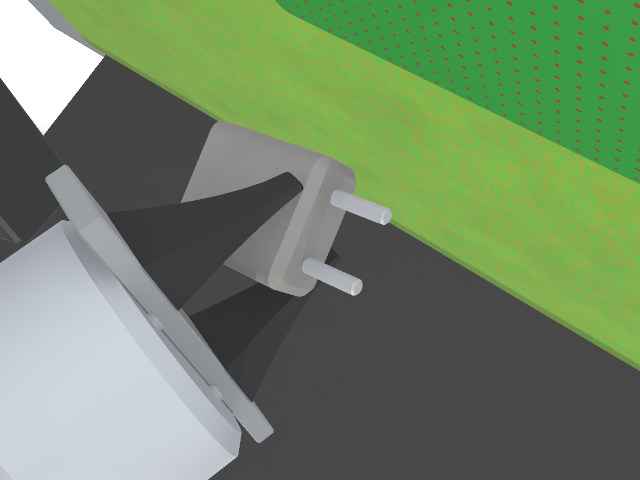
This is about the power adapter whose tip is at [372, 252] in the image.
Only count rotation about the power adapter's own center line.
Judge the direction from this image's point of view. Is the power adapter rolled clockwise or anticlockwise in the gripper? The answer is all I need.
anticlockwise
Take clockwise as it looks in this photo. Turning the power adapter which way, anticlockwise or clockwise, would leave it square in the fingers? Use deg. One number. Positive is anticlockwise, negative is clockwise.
-26.9
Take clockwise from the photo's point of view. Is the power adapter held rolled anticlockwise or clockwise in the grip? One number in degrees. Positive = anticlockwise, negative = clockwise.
26.9
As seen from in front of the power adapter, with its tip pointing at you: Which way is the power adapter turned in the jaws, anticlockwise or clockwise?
anticlockwise
